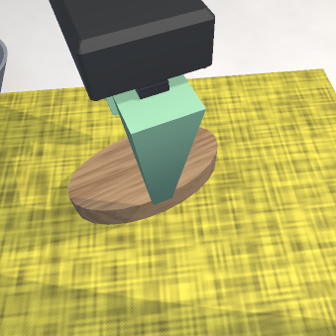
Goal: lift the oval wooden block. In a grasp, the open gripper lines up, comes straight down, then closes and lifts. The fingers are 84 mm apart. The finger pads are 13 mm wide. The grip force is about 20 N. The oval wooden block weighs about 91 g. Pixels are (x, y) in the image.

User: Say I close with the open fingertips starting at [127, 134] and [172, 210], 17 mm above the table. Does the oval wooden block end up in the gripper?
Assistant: Yes
